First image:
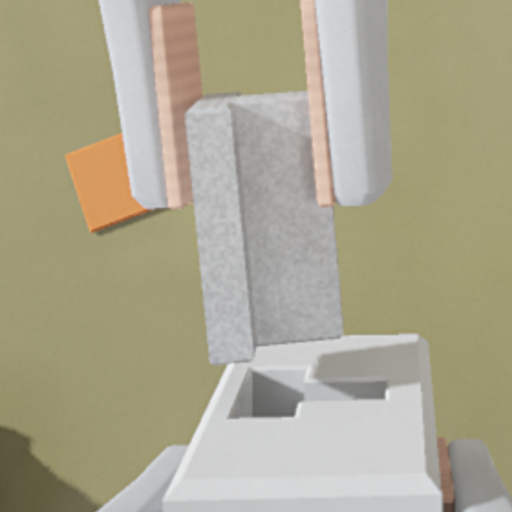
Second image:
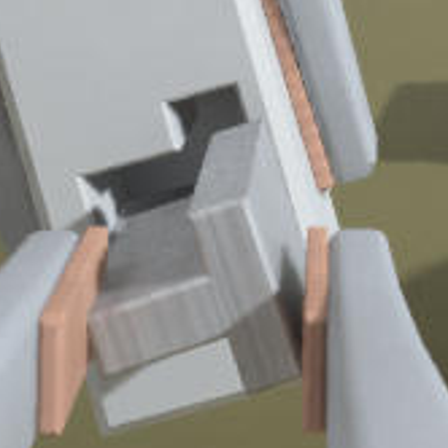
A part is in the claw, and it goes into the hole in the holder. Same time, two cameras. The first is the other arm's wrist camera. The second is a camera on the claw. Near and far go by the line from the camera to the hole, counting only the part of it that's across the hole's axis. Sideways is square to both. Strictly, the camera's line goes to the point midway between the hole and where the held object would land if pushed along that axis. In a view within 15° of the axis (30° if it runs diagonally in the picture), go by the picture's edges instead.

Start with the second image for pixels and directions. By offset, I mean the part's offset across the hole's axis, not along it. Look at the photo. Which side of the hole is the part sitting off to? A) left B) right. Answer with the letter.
B

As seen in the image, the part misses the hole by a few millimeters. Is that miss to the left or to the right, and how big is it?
To the right, 5.0 mm

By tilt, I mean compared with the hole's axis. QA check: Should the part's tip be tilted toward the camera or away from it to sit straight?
The tip should be tilted 4.3° toward the camera.

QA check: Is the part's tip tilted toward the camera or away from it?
The tip is tilted 4.3° away from the camera.

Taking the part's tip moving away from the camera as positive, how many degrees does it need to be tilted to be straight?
-4.3°

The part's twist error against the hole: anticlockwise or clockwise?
The twist error is anticlockwise.

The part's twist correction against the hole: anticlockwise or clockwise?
The twist correction is clockwise.

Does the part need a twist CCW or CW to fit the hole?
It needs a 2.7° twist CW.
